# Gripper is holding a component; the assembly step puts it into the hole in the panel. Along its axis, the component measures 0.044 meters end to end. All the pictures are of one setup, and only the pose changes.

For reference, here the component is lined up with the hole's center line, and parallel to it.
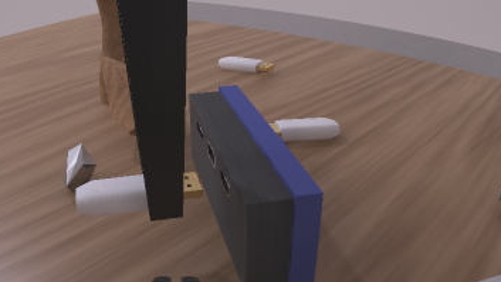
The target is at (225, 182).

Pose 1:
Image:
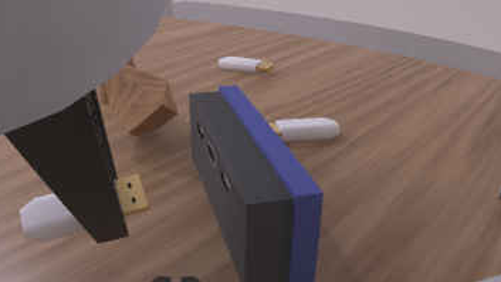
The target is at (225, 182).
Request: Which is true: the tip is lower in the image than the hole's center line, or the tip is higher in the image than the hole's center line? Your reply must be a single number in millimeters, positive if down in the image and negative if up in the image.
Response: 0

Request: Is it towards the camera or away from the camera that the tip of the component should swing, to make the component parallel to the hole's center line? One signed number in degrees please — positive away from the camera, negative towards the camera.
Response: -2

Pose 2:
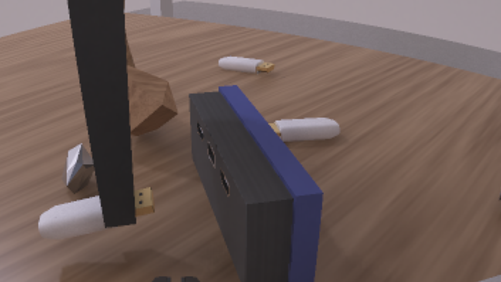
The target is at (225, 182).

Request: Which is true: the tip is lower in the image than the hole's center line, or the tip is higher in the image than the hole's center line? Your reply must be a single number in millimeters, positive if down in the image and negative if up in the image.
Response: 3

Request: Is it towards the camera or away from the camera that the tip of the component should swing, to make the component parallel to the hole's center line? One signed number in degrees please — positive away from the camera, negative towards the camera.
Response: 8

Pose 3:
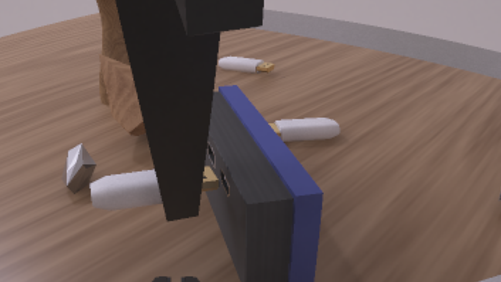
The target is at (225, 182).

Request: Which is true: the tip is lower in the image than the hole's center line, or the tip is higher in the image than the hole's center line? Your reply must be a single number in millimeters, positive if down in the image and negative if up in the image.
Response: -2

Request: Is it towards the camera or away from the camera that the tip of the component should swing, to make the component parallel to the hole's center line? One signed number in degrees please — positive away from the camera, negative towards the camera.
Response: -2

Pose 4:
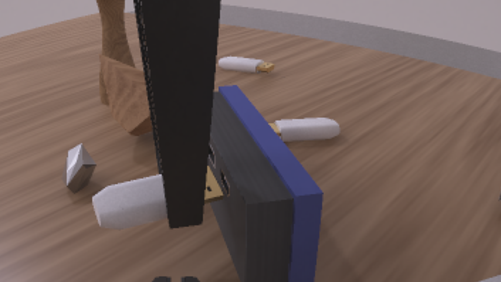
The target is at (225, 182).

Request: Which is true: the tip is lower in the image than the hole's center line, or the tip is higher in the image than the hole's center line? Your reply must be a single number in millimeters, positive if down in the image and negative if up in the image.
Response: 0

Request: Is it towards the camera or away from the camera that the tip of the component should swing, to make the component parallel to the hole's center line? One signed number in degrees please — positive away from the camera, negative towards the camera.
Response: -11

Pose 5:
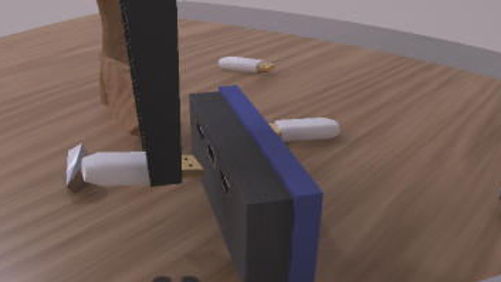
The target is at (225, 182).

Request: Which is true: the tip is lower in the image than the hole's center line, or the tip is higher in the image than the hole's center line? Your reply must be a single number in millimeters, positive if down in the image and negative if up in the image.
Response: -7

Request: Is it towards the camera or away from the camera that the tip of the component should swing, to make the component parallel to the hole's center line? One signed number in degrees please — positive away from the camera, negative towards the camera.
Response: -12

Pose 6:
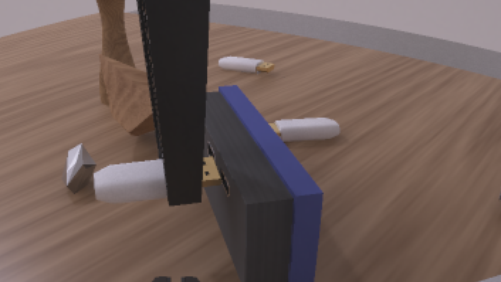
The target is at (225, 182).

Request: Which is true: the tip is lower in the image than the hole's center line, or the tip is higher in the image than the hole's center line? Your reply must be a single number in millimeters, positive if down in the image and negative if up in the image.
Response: -4

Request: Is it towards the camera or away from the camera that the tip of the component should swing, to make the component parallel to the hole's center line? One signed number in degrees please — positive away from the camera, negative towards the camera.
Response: 0
